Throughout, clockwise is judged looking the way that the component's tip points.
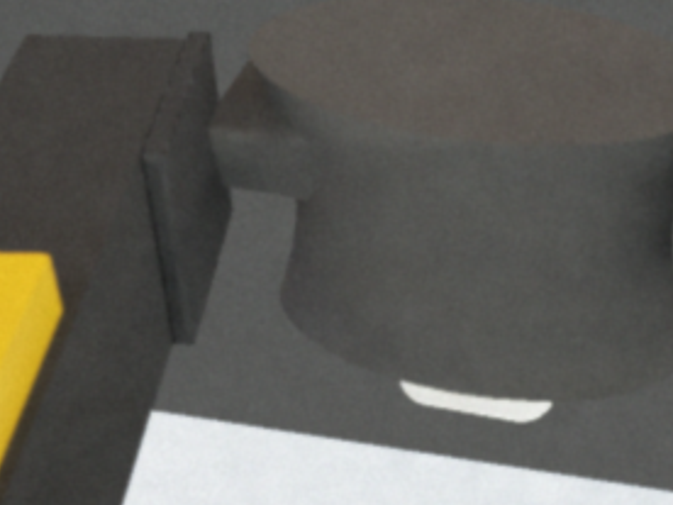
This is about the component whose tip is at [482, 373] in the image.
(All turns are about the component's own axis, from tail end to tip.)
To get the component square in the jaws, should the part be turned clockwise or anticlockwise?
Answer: anticlockwise
